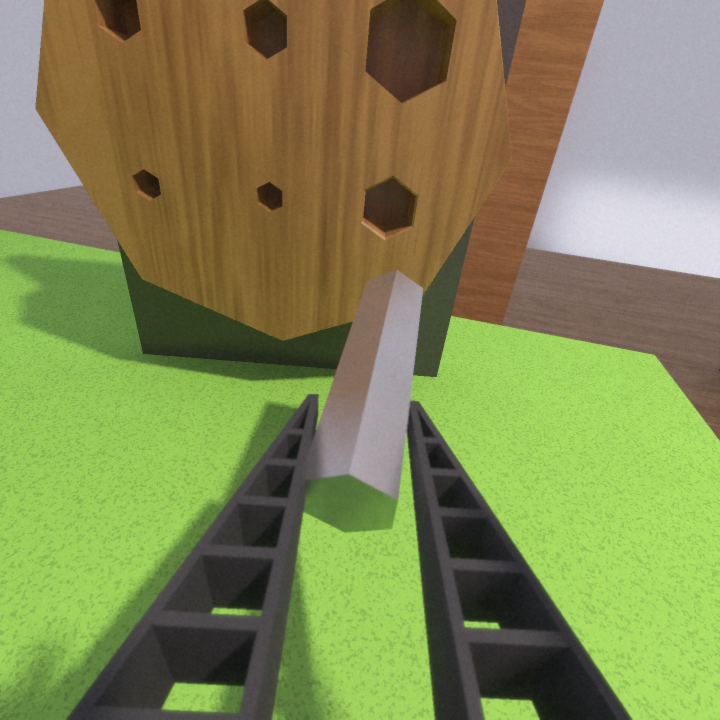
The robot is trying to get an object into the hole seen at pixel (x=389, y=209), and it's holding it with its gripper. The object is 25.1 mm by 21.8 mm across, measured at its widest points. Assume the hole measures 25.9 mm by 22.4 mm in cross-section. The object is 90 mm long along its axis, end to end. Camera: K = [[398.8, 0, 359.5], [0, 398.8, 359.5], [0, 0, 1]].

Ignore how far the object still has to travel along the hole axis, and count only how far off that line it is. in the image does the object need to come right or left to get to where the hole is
right
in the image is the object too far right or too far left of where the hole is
too far left
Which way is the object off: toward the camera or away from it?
Away from the camera, 24.6 mm.
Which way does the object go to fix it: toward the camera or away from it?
Toward the camera, 24.6 mm.
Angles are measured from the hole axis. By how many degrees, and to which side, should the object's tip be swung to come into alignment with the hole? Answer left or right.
12 degrees, left
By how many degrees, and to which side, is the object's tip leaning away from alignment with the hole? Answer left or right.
12 degrees, right
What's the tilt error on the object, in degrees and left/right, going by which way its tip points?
12° right
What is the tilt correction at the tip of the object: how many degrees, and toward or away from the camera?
5° away from the camera
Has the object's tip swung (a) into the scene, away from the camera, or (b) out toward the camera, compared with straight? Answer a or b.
b
